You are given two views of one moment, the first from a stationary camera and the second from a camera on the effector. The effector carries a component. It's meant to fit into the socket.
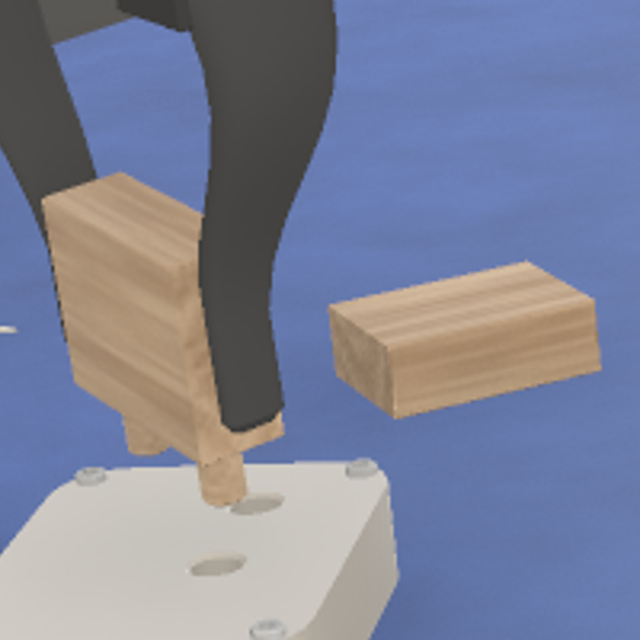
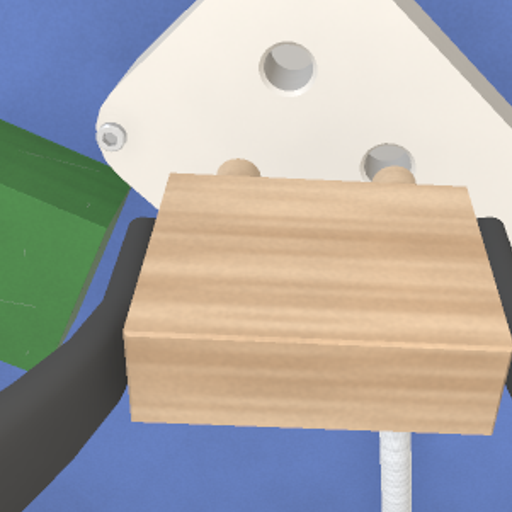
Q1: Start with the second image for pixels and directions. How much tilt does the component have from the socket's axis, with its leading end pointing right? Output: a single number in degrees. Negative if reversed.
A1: -4
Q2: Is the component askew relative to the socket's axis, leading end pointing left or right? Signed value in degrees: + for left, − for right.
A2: +4
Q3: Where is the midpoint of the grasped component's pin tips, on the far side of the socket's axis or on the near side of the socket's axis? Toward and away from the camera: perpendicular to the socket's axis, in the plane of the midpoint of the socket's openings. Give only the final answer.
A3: far side
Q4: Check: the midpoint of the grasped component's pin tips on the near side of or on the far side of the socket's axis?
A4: far side
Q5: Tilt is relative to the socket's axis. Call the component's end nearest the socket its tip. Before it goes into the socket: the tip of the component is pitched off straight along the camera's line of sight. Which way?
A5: Toward the lens
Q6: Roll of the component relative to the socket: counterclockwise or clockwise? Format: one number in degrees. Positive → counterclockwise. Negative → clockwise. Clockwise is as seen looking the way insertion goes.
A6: +43
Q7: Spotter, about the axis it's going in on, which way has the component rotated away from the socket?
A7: Counterclockwise
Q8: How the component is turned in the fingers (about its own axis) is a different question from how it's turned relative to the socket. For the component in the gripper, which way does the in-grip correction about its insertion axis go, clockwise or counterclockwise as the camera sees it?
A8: counterclockwise
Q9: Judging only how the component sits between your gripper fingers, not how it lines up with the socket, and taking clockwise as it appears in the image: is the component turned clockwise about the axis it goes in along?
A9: Yes
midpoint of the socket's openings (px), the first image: [236, 532]
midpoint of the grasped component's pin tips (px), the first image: [187, 472]
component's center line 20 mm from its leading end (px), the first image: [168, 358]
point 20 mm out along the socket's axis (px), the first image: [221, 415]
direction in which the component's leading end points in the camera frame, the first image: [0.13, 0.94, 0.31]
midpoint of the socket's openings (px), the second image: [339, 120]
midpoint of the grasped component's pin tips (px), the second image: [316, 179]
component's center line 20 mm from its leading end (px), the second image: [316, 256]
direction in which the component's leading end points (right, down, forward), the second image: [0.00, -0.50, 0.86]
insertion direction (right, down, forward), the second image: [0.06, -0.43, 0.90]
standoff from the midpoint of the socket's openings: 11.2 mm
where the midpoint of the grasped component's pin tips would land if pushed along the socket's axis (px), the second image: [320, 148]
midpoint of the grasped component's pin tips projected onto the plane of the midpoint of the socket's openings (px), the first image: [195, 538]
